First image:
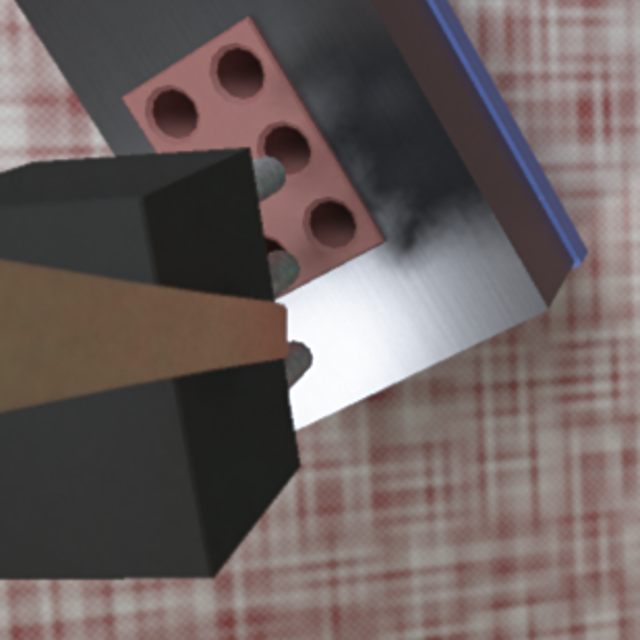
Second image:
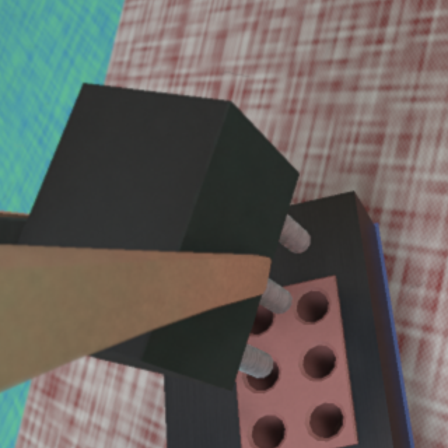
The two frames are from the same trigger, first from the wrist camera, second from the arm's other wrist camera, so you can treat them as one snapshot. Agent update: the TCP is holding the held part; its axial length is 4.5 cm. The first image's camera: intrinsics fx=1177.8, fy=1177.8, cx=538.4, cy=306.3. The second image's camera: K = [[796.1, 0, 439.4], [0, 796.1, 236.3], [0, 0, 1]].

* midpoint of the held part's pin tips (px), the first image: (237, 270)
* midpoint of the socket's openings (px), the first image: (251, 170)
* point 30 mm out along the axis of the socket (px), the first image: (143, 231)
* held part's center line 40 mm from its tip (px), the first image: (78, 382)
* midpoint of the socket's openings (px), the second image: (289, 367)
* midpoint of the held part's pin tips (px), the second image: (252, 296)
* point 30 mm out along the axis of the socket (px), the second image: (233, 330)
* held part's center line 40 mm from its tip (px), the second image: (129, 222)
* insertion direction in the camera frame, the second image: [0.14, 0.36, 0.92]
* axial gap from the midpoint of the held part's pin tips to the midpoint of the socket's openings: 18 mm
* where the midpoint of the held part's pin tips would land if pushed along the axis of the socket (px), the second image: (282, 320)
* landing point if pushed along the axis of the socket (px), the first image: (292, 230)

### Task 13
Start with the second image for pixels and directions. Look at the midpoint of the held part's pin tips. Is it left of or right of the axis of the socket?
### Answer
left

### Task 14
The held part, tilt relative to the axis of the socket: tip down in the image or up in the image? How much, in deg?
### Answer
up, 2°

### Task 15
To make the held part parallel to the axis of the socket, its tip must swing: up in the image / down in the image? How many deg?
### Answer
down, 2°

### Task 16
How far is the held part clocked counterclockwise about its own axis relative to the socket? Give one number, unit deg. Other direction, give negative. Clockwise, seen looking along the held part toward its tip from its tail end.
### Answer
-24

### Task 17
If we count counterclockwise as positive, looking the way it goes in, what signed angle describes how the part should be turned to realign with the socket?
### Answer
24°

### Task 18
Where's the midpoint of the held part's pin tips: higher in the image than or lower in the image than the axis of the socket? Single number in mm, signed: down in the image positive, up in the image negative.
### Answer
-10

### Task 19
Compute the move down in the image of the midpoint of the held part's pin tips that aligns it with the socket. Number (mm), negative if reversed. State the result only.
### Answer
10
